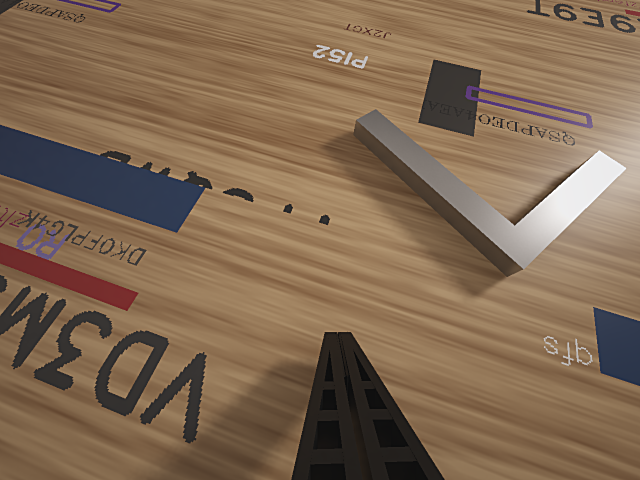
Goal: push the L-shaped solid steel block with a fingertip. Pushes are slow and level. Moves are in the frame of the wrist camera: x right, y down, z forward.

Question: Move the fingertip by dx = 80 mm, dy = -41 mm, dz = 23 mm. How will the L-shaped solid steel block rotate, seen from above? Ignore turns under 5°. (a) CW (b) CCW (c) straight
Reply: b
